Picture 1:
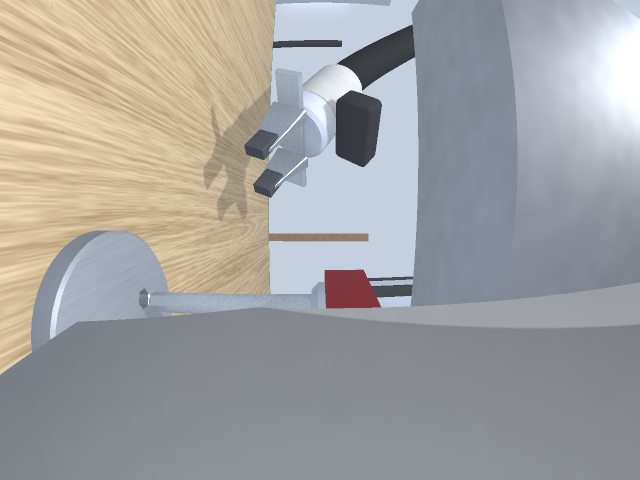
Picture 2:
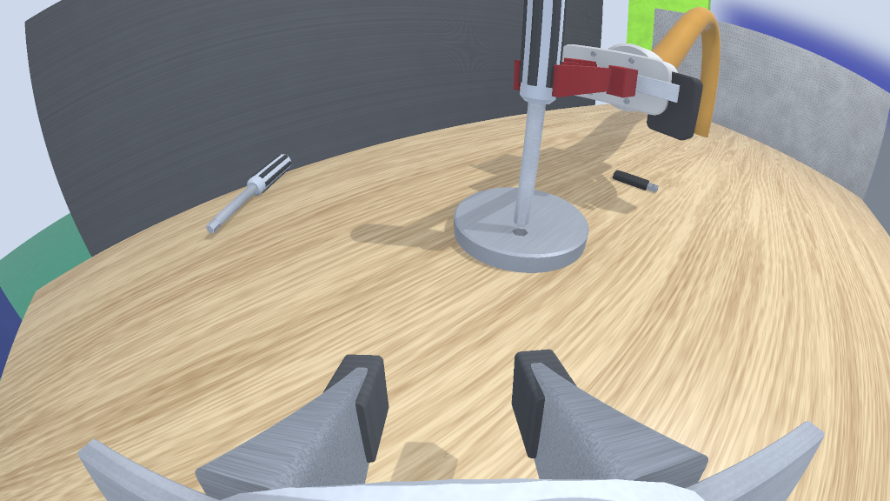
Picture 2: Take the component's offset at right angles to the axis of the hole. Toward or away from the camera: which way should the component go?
Toward the camera
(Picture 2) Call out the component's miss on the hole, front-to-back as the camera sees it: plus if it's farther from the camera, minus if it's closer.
+1.2 mm
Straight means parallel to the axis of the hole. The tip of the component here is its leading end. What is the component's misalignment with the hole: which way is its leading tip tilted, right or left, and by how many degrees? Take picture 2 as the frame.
Left, 2 degrees
